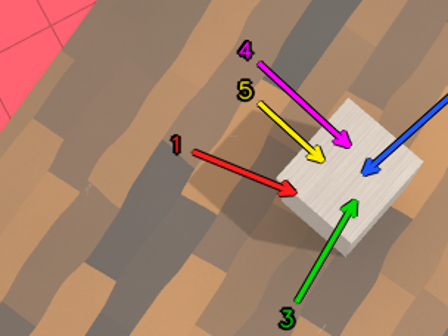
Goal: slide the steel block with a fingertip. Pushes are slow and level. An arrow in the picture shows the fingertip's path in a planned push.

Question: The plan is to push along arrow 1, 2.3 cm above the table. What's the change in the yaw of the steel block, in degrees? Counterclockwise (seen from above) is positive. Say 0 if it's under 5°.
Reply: 19
